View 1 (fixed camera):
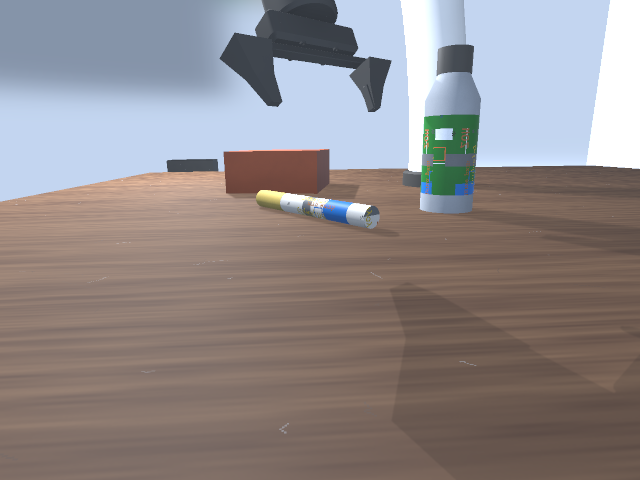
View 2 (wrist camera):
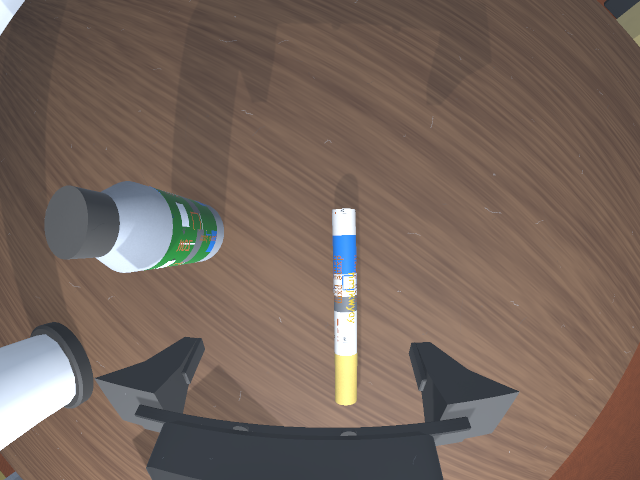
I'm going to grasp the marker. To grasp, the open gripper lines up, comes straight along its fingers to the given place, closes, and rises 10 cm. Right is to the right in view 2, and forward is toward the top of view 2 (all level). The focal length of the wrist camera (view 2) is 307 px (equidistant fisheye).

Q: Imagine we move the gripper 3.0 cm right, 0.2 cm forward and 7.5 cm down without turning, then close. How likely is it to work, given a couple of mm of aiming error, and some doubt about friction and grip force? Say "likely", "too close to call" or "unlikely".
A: too close to call
